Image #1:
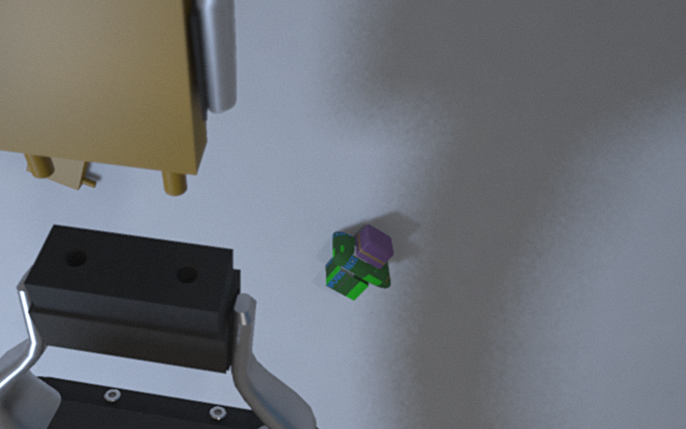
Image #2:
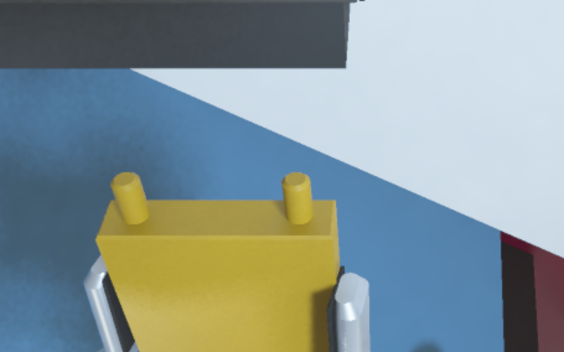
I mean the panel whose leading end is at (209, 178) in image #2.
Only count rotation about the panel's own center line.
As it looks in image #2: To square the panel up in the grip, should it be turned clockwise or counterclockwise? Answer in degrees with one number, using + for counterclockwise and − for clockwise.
-9

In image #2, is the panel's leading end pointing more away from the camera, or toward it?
toward

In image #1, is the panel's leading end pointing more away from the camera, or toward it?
away

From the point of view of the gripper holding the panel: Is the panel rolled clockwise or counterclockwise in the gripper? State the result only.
clockwise
